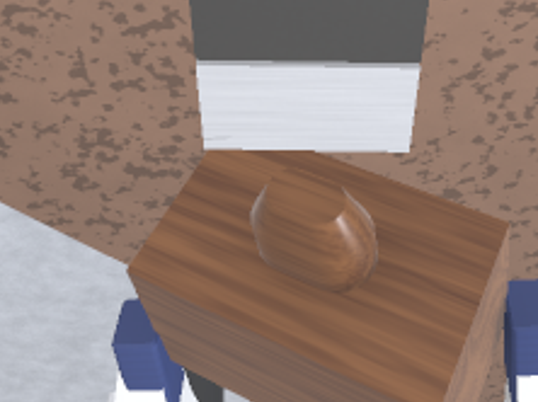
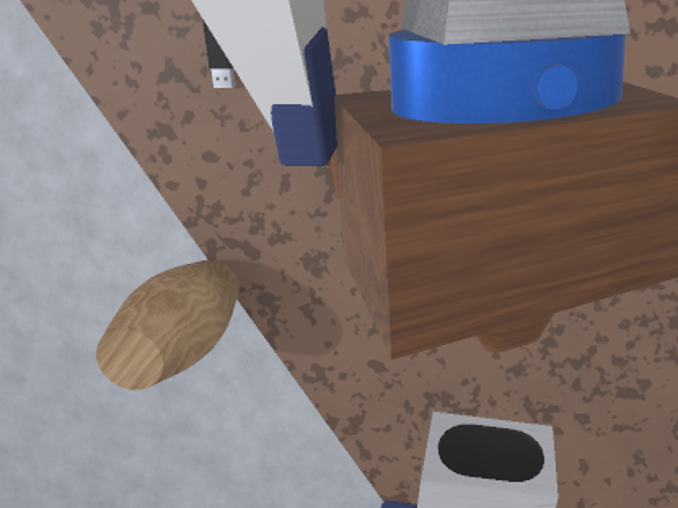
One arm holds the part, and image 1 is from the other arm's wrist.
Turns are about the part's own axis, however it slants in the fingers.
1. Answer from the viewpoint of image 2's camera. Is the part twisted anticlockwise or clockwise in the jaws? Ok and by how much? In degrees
27° anticlockwise

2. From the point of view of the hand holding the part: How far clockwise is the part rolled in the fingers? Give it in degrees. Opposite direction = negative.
-27
